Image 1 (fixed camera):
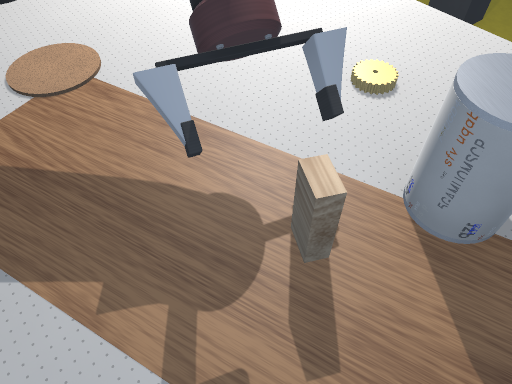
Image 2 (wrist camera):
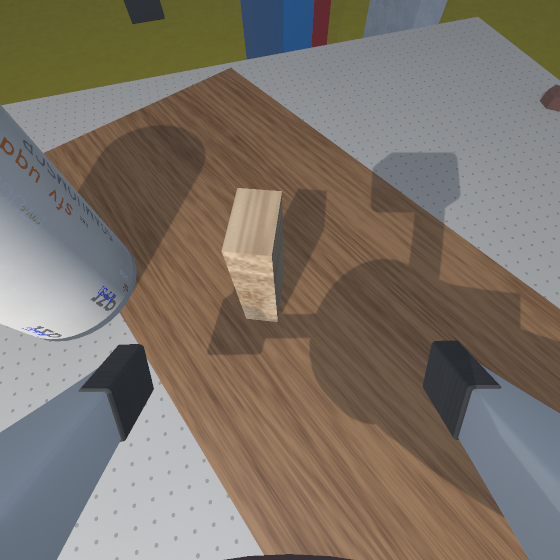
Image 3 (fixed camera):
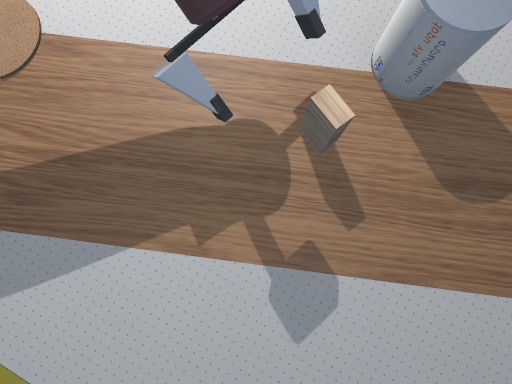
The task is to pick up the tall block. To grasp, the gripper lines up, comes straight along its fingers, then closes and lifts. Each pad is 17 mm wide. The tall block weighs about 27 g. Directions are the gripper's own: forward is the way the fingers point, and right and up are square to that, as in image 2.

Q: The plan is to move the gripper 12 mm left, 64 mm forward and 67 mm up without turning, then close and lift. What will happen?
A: The fingers miss it, and close on air.

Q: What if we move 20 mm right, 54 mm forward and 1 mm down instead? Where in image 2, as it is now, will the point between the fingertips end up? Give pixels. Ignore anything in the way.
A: (325, 298)

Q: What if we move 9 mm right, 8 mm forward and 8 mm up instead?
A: (310, 333)

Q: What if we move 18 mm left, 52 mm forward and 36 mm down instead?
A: (254, 357)
